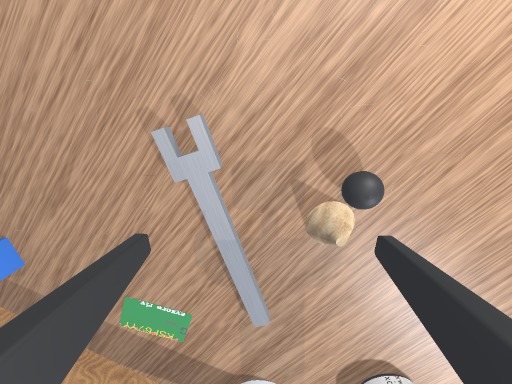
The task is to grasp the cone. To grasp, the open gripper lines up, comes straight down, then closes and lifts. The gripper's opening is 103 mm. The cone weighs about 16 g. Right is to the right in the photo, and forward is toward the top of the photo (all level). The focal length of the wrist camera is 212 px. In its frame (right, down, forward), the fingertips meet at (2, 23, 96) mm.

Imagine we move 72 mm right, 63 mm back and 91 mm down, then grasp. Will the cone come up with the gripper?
No.

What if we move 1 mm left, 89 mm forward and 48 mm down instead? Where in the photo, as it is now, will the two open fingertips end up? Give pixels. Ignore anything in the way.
(162, 44) and (361, 41)

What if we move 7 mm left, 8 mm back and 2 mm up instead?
(134, 260) and (358, 262)

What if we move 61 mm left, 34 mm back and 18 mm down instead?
(74, 272) and (245, 274)
